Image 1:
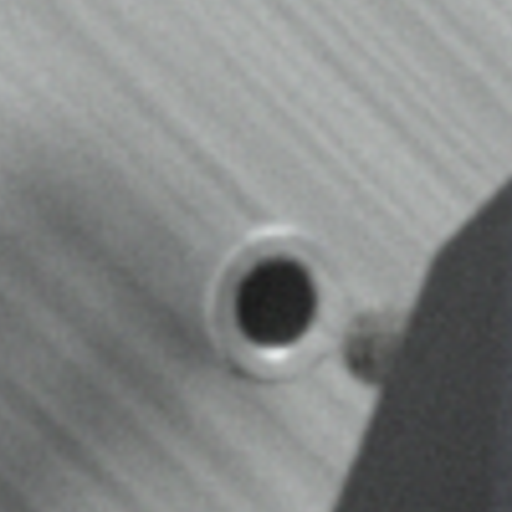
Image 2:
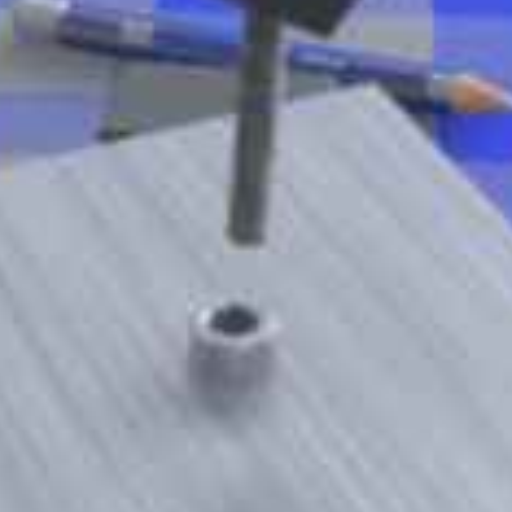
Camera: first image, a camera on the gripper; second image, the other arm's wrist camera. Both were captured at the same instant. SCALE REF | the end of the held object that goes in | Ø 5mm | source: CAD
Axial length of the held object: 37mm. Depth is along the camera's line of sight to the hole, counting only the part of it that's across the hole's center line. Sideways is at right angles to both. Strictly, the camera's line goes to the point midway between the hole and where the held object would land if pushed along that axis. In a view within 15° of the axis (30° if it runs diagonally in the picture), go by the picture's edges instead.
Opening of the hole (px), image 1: [278, 305]
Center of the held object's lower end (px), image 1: [373, 344]
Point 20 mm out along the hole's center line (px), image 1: [380, 335]
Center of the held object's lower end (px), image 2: [247, 237]
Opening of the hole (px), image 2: [233, 319]
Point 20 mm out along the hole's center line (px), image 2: [232, 168]
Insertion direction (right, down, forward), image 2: [0.02, 0.77, 0.64]
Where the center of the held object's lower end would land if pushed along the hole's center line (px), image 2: [246, 330]
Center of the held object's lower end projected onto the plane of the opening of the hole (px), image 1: [310, 325]
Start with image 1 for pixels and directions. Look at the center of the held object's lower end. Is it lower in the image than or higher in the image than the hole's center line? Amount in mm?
Lower, 0.6 mm
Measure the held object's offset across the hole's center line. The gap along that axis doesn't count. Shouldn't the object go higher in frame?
Yes
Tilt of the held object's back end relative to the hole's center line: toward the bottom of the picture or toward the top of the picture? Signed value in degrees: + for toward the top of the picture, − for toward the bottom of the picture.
+5
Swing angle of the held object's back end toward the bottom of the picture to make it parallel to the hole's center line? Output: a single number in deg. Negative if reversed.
+5
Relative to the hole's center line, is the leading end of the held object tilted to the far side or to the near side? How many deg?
Hard to tell from this view: somewhere between 14 degrees to the near side and 15 degrees to the far side. I'd look again from closer, or from another side.
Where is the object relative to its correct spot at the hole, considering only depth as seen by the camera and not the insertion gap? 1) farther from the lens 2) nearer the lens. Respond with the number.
1
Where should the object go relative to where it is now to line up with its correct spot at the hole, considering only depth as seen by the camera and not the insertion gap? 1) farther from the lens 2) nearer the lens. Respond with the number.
2
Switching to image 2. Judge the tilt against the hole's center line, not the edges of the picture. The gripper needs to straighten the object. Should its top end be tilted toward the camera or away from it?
toward
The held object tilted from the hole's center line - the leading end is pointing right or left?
Left
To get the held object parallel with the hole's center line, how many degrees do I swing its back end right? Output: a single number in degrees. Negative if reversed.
-4
